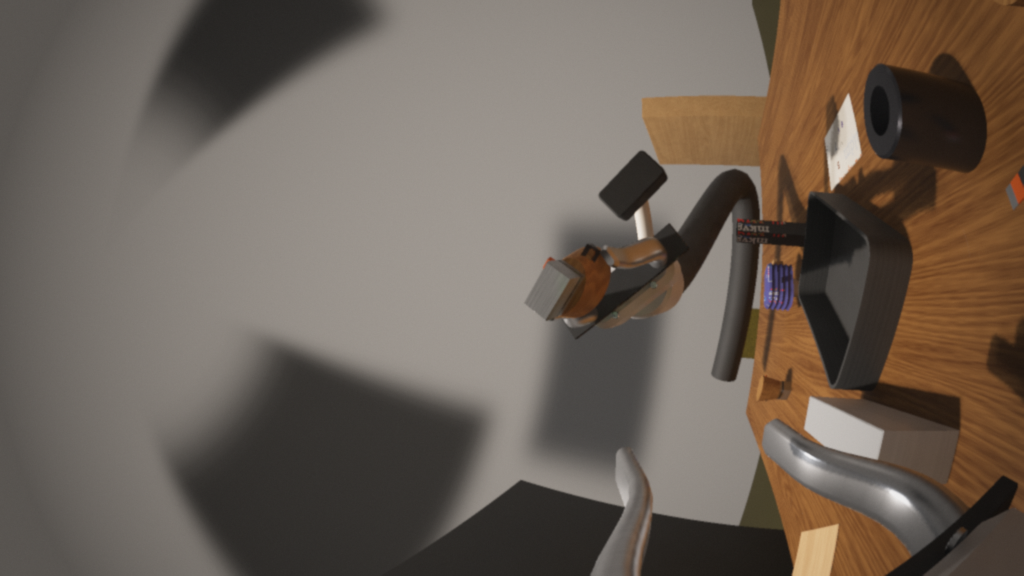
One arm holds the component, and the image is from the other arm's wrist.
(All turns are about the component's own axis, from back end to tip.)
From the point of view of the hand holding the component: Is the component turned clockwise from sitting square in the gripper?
yes
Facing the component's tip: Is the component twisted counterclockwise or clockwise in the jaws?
counterclockwise
